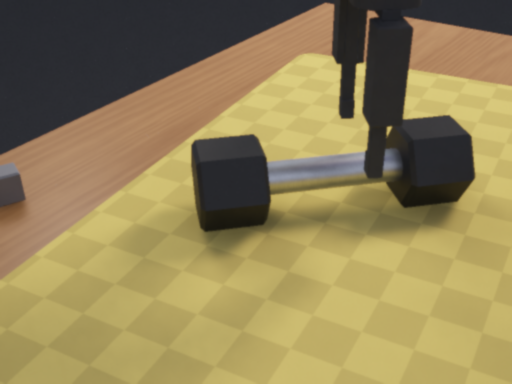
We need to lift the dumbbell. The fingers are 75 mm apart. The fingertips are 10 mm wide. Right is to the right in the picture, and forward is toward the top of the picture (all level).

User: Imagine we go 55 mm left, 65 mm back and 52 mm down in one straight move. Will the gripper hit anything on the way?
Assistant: Yes
